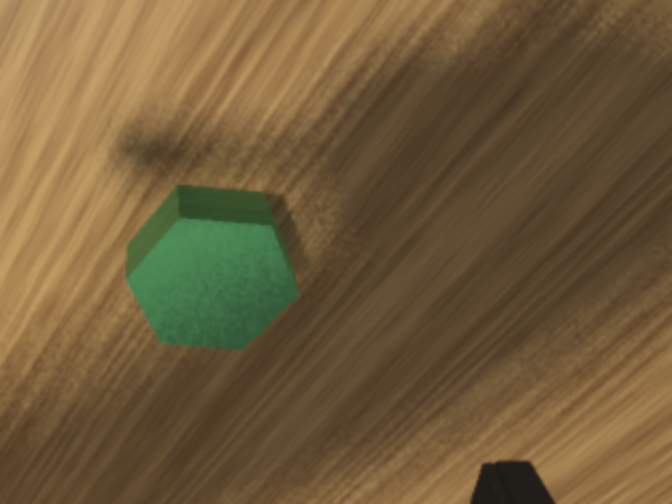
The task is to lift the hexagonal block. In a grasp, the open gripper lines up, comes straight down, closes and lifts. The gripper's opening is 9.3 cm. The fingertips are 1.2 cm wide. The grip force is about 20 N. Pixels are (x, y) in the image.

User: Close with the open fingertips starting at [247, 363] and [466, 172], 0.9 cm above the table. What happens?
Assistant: The fingers miss it, and close on air.
